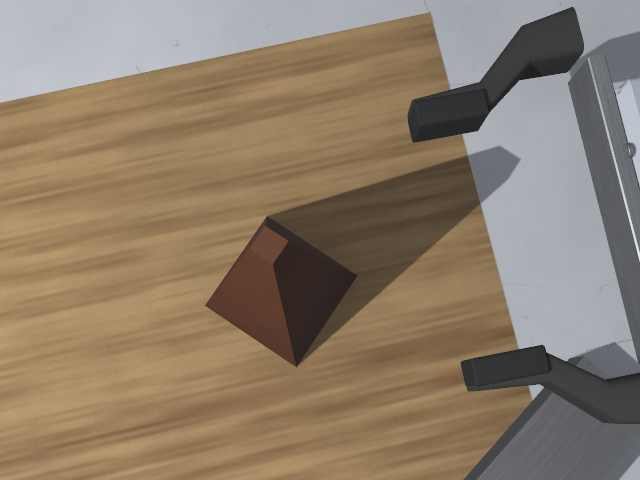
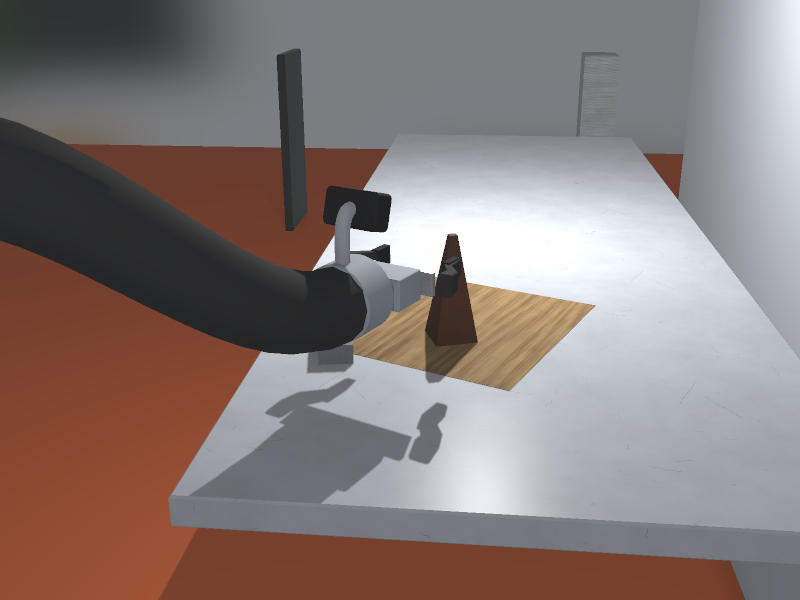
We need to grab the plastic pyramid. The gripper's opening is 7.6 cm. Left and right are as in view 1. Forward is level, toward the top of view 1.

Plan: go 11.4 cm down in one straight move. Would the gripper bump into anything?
Yes
